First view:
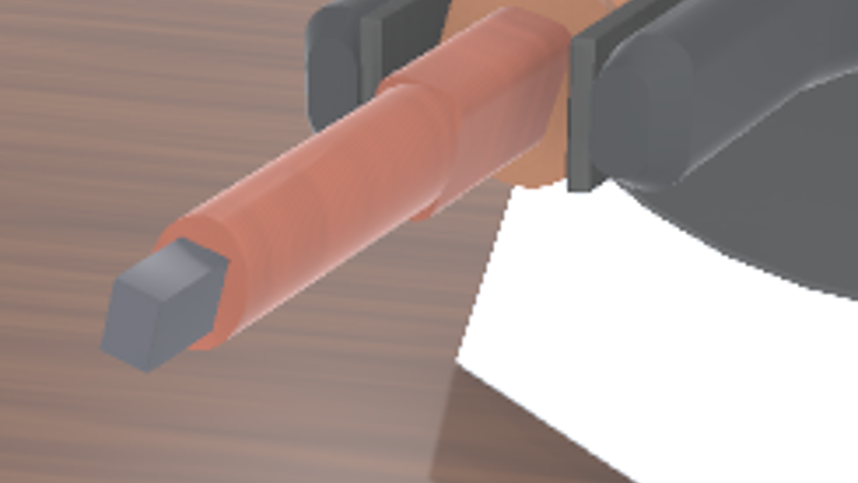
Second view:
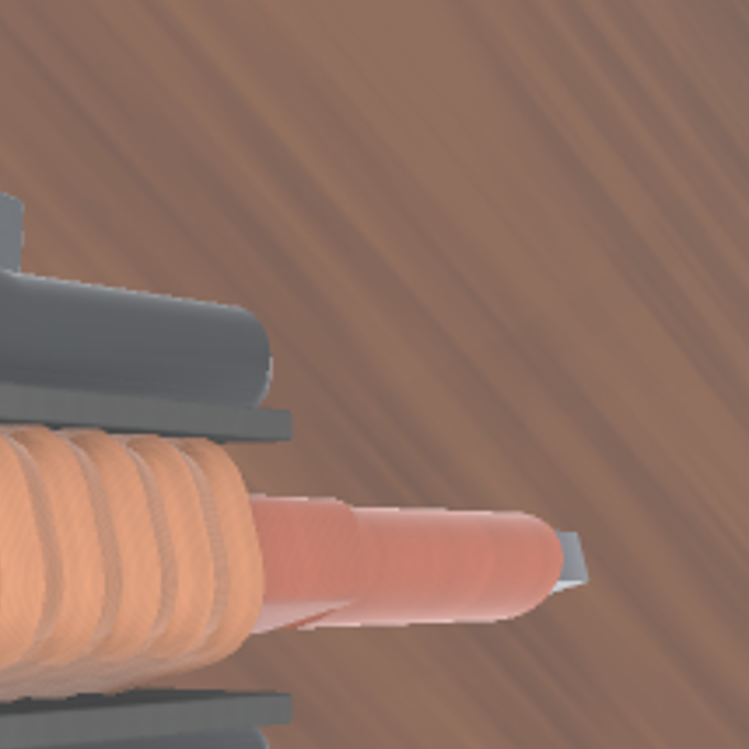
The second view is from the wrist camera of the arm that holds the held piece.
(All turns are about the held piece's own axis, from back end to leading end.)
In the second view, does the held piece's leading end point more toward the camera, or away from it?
Away
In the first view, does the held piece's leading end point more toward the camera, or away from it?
Toward
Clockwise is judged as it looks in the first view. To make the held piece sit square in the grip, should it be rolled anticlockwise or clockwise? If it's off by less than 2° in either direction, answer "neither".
Anticlockwise
